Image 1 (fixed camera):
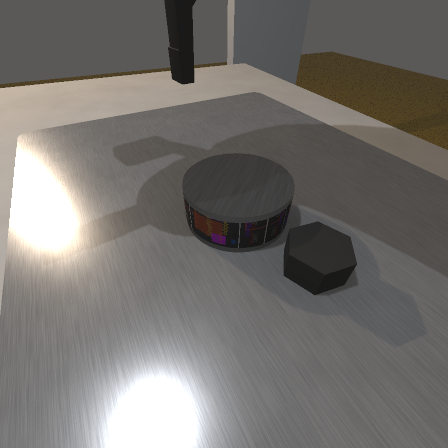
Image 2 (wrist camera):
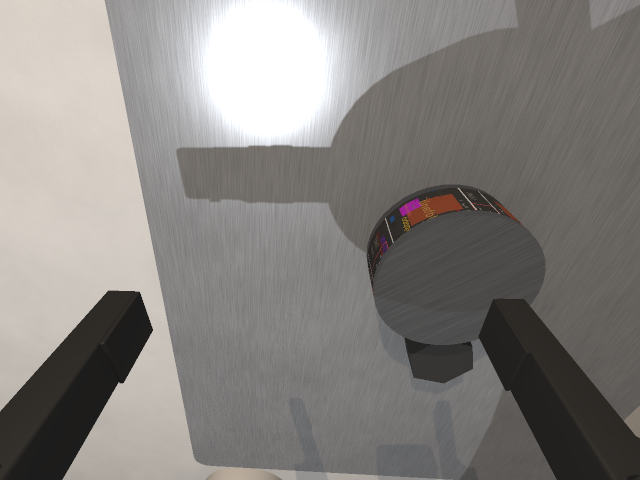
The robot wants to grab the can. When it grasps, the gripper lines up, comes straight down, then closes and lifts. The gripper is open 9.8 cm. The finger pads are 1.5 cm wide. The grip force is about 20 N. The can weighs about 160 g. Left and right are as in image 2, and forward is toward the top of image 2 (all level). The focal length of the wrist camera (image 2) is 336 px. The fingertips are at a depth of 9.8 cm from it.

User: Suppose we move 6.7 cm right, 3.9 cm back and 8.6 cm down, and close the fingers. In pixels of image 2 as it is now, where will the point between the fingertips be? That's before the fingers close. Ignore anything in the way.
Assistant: (438, 256)

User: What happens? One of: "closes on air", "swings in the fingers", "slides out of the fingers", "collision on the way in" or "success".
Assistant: success
